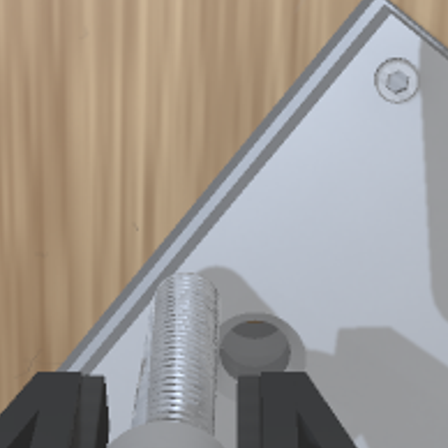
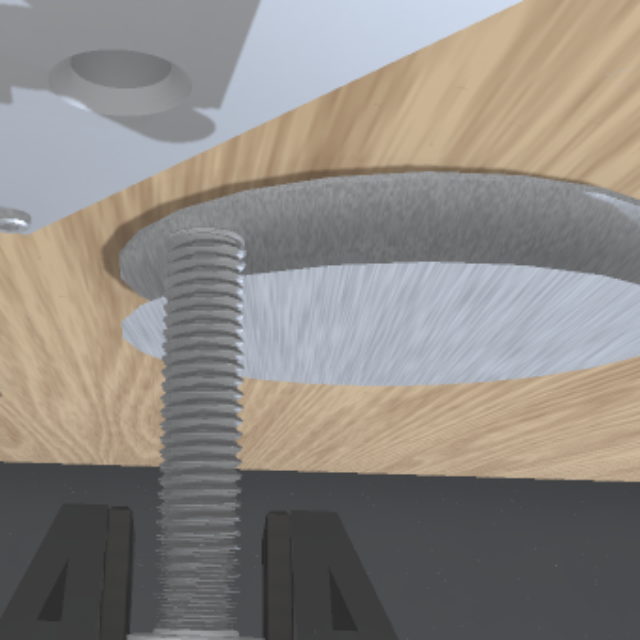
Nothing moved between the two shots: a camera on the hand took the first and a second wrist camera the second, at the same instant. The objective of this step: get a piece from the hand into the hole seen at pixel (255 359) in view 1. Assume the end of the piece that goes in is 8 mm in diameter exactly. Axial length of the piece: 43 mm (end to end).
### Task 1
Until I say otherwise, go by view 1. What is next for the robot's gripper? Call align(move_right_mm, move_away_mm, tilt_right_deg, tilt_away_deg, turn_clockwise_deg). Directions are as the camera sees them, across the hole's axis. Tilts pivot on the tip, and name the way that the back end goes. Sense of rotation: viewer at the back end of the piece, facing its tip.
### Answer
align(8.6, 11.7, 0, -2, 0)
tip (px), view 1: [186, 301]
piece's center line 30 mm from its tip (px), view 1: [171, 437]
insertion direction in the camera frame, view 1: [0.00, -0.31, 0.95]
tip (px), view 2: [205, 239]
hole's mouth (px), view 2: [120, 85]
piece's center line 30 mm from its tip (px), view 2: [198, 550]
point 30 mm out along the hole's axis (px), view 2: [104, 418]
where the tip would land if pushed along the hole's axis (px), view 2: [208, 141]
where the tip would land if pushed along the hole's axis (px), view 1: [190, 269]

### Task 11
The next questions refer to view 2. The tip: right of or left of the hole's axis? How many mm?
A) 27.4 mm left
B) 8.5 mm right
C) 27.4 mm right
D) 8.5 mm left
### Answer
B

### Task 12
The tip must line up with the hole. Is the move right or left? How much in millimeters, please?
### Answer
left, 8.5 mm
